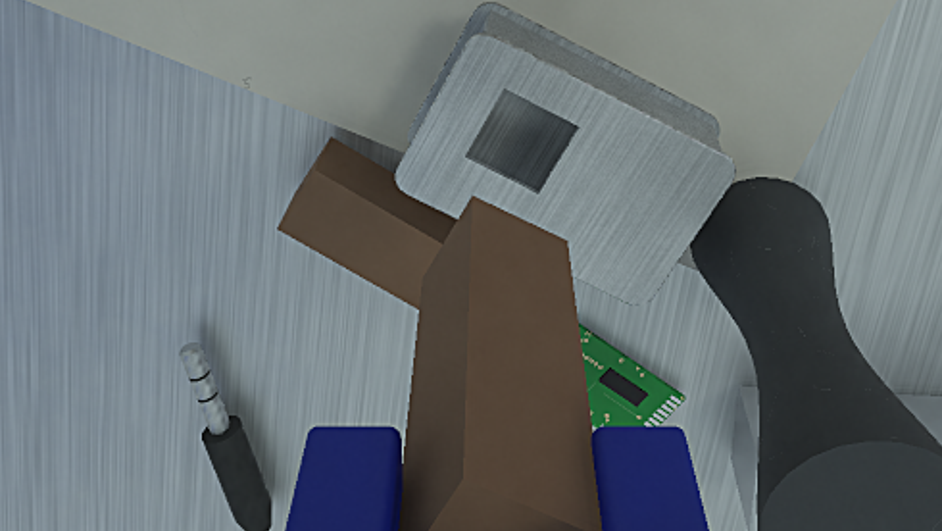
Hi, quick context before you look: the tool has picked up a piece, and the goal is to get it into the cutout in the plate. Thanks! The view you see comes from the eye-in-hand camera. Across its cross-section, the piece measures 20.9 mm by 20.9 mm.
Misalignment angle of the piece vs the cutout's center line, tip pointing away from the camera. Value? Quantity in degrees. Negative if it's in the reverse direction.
-1
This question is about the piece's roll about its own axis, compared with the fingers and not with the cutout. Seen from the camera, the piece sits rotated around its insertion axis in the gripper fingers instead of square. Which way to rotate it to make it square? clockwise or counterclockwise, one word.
counterclockwise
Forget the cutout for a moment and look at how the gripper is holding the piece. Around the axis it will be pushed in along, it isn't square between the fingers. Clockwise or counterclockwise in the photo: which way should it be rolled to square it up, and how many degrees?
counterclockwise, 28 degrees
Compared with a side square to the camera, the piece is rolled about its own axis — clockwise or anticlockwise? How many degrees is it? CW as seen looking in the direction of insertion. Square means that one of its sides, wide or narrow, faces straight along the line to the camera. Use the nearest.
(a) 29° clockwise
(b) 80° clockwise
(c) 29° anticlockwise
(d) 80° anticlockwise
a
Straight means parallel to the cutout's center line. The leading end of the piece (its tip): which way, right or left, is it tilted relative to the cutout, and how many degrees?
Left, 3°
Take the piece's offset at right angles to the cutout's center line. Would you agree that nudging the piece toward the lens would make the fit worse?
Yes
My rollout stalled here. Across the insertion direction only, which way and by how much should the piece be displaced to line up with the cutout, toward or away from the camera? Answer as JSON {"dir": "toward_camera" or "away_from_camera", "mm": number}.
{"dir": "away_from_camera", "mm": 1}
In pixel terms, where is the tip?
(494, 259)
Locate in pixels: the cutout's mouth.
(521, 142)
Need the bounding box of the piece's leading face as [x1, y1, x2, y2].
[422, 195, 567, 320]
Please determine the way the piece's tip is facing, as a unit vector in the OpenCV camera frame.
[0.00, -0.34, 0.94]
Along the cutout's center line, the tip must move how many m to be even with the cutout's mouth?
0.057 m
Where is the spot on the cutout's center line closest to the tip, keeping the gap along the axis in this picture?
(514, 265)
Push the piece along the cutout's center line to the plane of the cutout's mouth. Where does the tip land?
(506, 137)
